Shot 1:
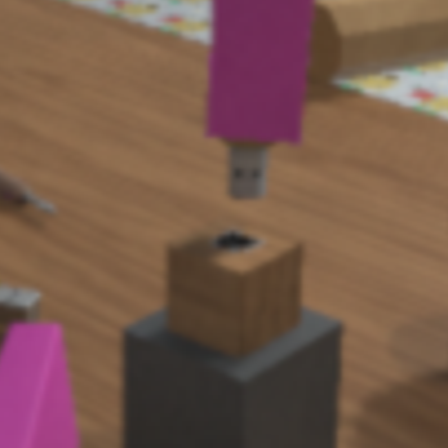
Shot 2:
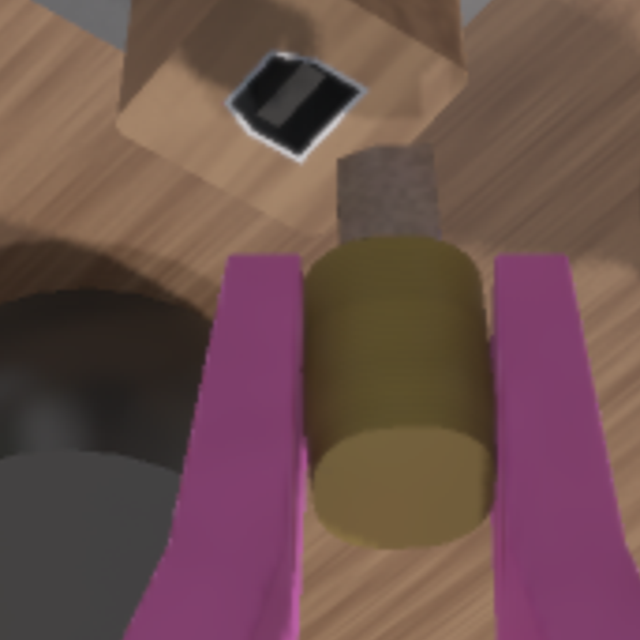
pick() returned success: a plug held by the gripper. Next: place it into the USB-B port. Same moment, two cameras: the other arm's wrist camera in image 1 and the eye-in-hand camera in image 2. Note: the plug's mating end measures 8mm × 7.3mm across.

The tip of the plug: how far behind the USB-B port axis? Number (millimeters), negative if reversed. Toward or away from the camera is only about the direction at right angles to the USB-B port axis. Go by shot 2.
1.8
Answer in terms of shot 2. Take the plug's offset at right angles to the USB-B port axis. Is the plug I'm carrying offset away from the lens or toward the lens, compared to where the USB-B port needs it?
It's offset away from the lens.
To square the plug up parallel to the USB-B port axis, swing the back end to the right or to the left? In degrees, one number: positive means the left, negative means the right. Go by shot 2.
1
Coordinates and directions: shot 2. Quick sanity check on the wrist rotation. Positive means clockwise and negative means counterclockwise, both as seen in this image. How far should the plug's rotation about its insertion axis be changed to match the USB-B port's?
37°
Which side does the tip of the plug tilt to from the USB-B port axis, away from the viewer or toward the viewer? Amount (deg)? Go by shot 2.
toward, 1 degree
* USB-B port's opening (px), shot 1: (235, 242)
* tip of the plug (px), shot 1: (246, 193)
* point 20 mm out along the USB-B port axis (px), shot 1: (237, 150)
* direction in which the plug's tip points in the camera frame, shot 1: [-0.06, 0.96, 0.27]
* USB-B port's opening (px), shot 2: (291, 101)
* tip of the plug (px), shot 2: (384, 183)
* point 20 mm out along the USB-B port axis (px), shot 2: (288, 278)
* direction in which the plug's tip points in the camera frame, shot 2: [-0.06, -0.54, 0.84]
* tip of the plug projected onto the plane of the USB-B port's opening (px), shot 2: (381, 117)
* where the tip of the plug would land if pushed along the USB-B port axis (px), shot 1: (245, 228)
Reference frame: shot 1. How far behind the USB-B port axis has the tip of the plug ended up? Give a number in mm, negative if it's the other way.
7.1
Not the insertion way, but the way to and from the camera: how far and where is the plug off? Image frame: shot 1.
7.1 mm too far from the camera
